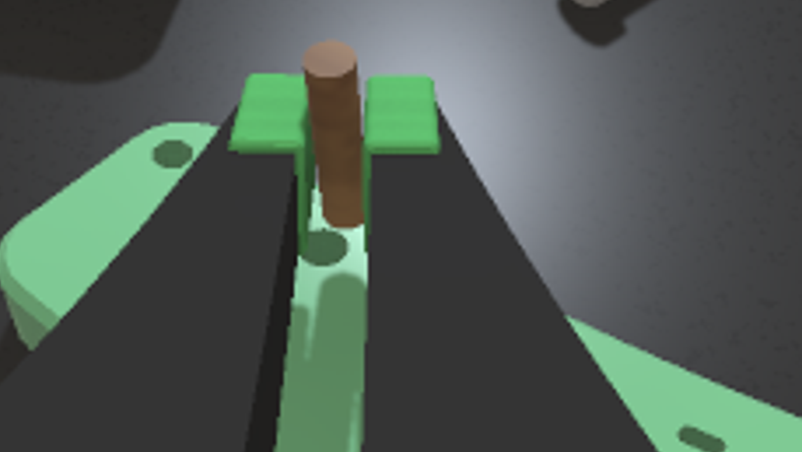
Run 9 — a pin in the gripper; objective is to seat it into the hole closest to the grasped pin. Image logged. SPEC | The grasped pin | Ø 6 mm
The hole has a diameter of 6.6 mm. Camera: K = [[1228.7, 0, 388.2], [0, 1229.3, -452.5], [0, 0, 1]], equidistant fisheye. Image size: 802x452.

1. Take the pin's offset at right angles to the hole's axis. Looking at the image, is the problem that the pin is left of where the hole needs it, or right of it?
It's right of it.

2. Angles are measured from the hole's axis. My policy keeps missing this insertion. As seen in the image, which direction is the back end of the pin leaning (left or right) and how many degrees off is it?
Left, 2 degrees
